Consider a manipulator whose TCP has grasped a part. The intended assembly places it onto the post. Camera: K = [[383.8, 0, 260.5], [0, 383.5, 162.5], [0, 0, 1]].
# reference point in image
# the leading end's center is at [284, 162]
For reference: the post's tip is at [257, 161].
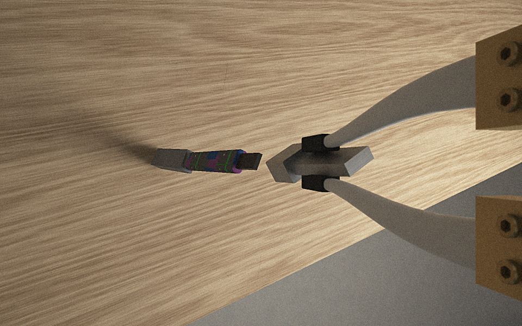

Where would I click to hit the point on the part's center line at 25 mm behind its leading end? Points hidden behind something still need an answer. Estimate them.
[313, 162]
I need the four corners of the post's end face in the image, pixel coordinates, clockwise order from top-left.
[258, 152], [262, 154], [256, 170], [252, 168]
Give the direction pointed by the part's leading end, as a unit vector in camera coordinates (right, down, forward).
[-0.44, 0.01, 0.90]
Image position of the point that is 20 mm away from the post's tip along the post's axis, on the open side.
[275, 161]
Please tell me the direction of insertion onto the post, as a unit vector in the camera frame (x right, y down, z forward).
[-0.47, 0.00, 0.88]
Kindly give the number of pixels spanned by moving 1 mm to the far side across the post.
1.6
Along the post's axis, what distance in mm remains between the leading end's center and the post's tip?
29.4 mm
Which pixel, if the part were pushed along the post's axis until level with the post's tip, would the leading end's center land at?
[257, 162]
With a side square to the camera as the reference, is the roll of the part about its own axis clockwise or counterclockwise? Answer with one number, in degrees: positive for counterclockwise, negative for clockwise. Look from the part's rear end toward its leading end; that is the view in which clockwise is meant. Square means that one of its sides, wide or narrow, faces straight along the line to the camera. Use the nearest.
29
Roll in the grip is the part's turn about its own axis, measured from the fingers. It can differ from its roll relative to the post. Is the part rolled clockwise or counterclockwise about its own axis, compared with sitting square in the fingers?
Counterclockwise
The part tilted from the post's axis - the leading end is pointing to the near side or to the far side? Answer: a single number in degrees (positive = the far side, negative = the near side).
2
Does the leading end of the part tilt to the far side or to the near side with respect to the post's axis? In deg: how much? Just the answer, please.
2° to the far side
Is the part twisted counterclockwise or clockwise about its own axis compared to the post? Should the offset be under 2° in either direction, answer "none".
Clockwise
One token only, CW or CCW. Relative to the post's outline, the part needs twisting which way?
CCW
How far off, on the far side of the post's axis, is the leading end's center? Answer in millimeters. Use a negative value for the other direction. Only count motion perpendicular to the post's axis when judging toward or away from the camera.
-0.3
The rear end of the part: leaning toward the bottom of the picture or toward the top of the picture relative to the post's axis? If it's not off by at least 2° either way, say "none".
none
